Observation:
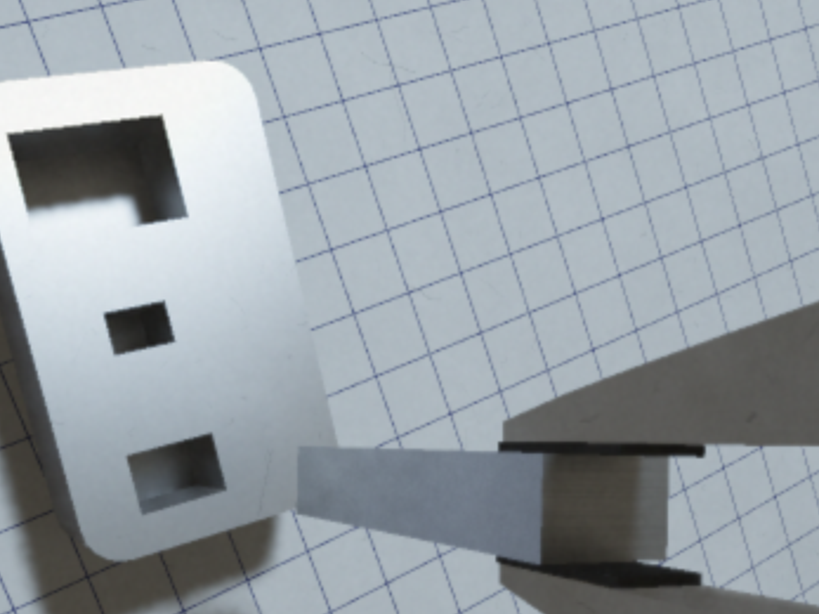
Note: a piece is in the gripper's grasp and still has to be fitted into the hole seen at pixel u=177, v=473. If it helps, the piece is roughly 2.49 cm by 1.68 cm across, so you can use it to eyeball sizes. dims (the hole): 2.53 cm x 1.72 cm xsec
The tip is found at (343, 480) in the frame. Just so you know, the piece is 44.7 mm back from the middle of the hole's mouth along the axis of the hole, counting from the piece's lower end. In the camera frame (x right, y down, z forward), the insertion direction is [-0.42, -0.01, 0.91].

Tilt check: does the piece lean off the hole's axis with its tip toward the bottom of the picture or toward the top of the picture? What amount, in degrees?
0°
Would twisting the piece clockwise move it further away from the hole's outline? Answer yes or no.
Yes
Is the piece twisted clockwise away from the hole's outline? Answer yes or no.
Yes
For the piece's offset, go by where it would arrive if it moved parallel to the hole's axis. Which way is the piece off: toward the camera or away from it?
Away from the camera, 31.0 mm.
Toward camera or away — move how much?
31.0 mm toward the camera.
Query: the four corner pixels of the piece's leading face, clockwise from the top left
(298, 446), (388, 448), (386, 513), (296, 514)
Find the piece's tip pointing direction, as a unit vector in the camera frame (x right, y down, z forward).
[-0.42, -0.01, 0.91]
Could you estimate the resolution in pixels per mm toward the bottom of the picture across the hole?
3.6
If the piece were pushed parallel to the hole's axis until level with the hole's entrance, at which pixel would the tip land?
(281, 473)
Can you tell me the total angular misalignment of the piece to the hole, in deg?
0°
